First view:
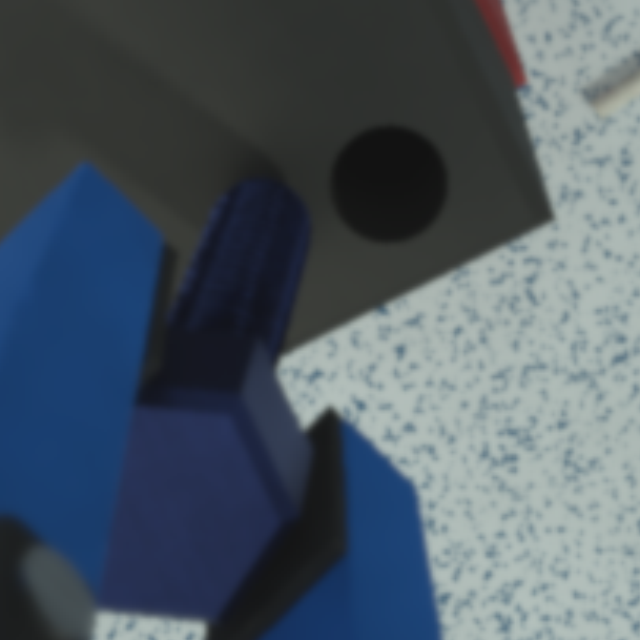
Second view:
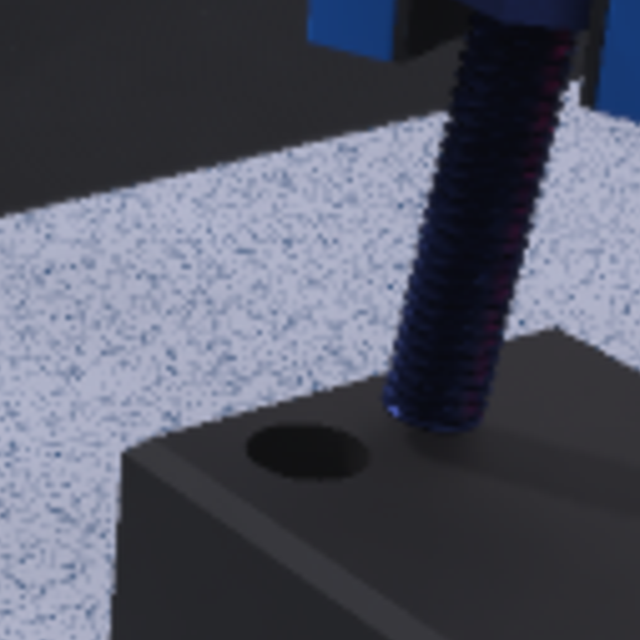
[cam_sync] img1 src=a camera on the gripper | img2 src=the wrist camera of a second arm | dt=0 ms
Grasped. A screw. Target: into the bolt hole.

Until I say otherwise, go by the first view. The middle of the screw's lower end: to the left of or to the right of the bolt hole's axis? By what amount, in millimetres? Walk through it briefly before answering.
Tip at (261, 226), bolt hole at (389, 184)
Gap along the axis ≈ 2.4 mm
Pushed straight in, it lands at (262, 216)
Its miss has a component of 125.2 px to the left
Scale that way ≈ 10.32 px/mm
Offset = 125.2 / 10.32 = 12.1 mm
Final answer: left, 12.1 mm
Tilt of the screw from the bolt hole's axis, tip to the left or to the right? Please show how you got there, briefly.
Tip at (261, 226)
30 mm back along its center line: (210, 377)
If it were straight, that would be at (243, 386)
The difference has a component of 33.2 px to the left
At about 12.87 px/mm, that's 33.2 / 12.87 = 2.6 mm
Its back end leans asin(2.6 / 30) = 5° that way, so its tip points to the right
Final answer: right
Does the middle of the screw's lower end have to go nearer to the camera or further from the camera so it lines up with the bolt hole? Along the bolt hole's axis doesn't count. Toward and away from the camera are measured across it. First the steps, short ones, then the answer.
The first view: tip at (261, 226), bolt hole at (389, 184)
The second view: tip at (431, 410), bolt hole at (308, 451)
Let g be the gap along the axis, d the offset away from the first view's camera, and s the offset to the right in the first view
s ≈ -12.1 mm
In the first view it looks 2.9 mm out along the axis: 0.37 g + 0.93 d + 0.09 s = 2.9
In the second view it looks 4.9 mm out along the axis: 0.89 g + 0.43 d - 0.11 s = 4.9
Solving: g = 2.4 mm, d = 3.3 mm
Final answer: nearer
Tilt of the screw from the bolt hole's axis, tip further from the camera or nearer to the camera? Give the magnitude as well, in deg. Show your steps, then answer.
Tip at (261, 226)
30 mm back along its center line: (210, 377)
If it were straight, that would be at (243, 386)
The difference has a component of 8.1 px nearer to the camera
At about 12.77 px/mm, that's 8.1 / 12.77 = 0.6 mm
Its back end leans asin(0.6 / 30) = 1° that way, so its tip points further from the camera
Final answer: further, 1°
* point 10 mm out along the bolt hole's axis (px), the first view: (391, 227)
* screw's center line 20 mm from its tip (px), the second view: (480, 208)
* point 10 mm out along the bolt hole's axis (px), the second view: (319, 351)
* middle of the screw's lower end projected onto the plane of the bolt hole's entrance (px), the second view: (428, 433)
